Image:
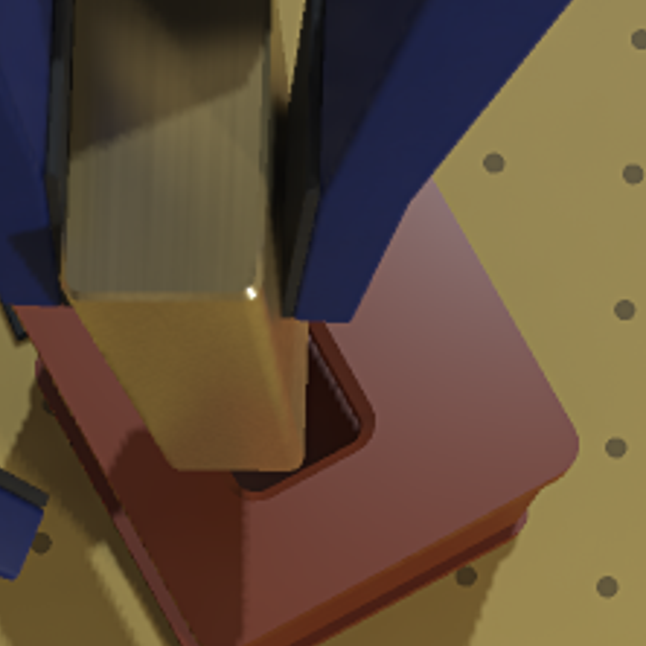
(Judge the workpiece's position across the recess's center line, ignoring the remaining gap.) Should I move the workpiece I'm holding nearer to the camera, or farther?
I should move it farther.
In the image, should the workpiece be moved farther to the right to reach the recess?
Yes
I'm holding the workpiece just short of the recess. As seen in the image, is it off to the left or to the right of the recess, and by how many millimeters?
To the left, 2.4 mm
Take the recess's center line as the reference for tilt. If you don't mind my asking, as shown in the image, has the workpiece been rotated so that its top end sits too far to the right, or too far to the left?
Its top end sits 6° too far to the left.
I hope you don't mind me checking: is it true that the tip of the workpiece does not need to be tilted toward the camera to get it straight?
No
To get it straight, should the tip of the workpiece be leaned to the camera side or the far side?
Lean it 4° to the camera side.
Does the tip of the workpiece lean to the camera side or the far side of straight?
It leans to the far side, by 4°.
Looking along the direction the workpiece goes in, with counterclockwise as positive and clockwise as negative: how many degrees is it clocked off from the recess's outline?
-31°
